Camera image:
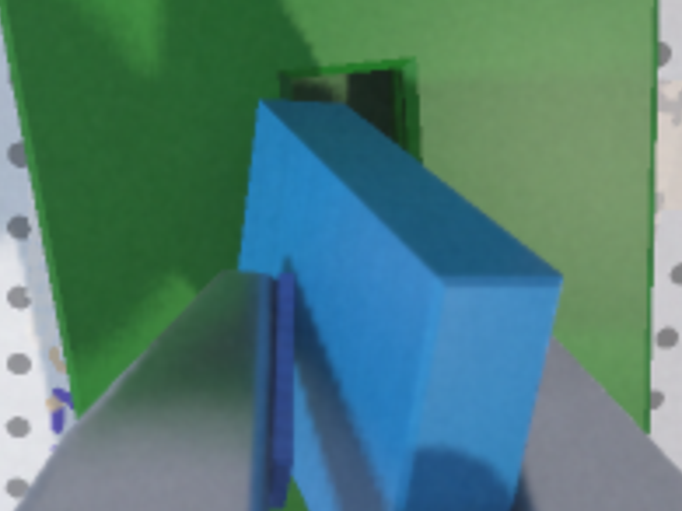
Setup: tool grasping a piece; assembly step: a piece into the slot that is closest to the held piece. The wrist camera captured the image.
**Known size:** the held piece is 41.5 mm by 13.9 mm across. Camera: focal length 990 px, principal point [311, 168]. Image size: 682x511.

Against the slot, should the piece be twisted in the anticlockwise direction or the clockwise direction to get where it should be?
anticlockwise

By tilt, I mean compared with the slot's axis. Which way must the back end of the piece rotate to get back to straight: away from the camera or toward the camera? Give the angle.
Toward the camera, 4°

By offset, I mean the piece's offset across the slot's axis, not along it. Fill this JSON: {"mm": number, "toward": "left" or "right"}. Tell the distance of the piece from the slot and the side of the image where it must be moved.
{"mm": 12.4, "toward": "right"}

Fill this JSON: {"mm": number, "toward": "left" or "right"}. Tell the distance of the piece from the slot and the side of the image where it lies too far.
{"mm": 12.4, "toward": "left"}

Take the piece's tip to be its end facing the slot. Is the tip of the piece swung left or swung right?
It's swung left.
